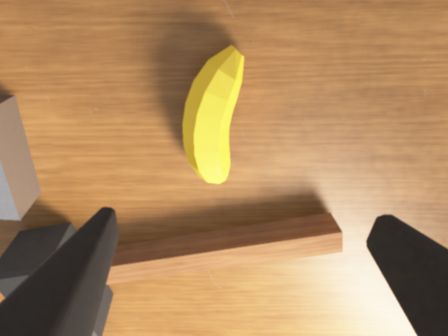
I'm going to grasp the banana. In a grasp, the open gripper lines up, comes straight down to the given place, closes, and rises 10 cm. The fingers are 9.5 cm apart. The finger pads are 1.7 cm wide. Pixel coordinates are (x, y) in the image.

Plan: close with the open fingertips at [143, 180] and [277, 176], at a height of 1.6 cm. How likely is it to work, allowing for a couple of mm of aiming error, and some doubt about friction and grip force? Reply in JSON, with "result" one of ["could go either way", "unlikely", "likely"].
{"result": "could go either way"}
